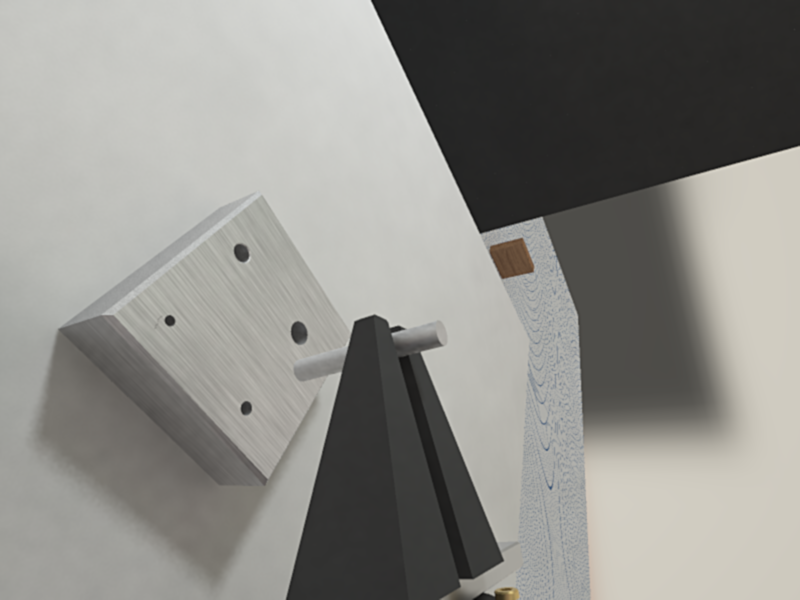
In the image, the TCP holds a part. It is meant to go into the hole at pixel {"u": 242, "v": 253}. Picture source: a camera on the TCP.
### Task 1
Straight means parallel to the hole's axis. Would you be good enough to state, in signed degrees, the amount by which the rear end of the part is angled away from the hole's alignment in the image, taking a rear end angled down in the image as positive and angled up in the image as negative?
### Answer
-5°
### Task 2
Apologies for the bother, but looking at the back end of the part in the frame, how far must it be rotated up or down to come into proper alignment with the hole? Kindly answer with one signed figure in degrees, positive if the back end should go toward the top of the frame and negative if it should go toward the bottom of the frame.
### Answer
-5°
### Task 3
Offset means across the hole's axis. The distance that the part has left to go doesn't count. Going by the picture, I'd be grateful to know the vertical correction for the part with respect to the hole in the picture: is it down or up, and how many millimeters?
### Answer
Up, 35.7 mm
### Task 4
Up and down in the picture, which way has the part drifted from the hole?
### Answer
Down
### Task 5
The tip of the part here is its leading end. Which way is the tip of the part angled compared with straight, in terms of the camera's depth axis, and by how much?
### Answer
Toward the camera, 3°
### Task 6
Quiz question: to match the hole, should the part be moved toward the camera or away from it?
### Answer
Away from it
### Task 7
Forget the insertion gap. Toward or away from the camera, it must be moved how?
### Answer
Away from the camera
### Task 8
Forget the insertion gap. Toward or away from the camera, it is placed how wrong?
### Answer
Too much toward the camera
